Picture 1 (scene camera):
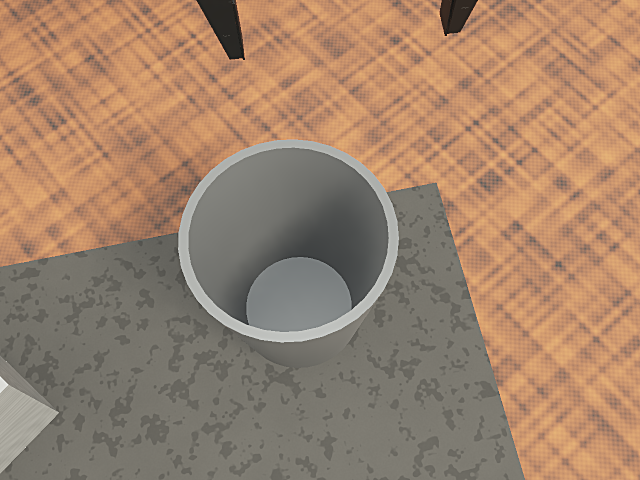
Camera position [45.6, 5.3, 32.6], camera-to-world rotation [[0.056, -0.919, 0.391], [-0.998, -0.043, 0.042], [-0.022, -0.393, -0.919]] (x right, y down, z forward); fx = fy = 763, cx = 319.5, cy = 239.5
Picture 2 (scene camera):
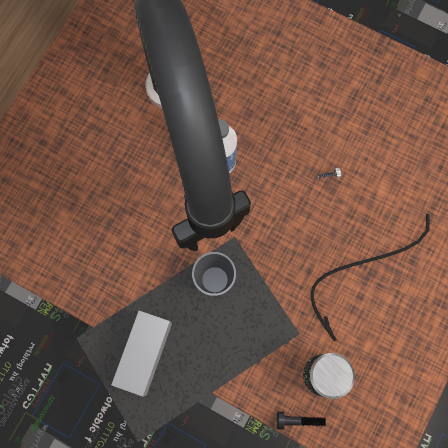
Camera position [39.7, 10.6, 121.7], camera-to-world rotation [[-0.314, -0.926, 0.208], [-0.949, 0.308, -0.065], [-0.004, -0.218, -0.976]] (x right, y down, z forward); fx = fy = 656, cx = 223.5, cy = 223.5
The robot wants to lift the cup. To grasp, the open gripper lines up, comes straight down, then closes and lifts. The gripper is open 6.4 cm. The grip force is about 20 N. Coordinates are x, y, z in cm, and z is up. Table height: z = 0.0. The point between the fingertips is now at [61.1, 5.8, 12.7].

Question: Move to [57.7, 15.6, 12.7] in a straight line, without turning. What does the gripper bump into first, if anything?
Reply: Nothing
